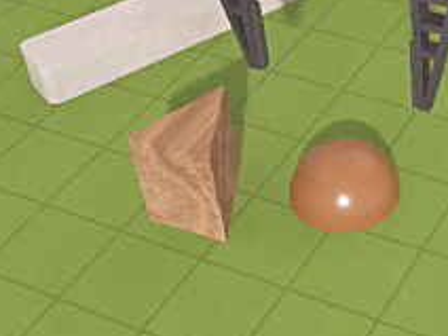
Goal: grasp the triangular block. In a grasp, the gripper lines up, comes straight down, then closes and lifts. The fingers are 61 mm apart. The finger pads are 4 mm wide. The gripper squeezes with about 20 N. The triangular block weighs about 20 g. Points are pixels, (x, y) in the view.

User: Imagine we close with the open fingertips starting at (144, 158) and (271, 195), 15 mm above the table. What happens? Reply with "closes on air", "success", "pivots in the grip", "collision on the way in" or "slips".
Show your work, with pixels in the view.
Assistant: Way in: clear.
The fingers overlap it by 30 mm from their tips.
Width at the pads: 21 mm
Once gripped, the pads press on it about 25° from head-on.
Weight: about 20 g
Center of mass: (196, 168), 4 mm horizontally from the middle of where it's gripped
The pads can hold that.
Answer: success
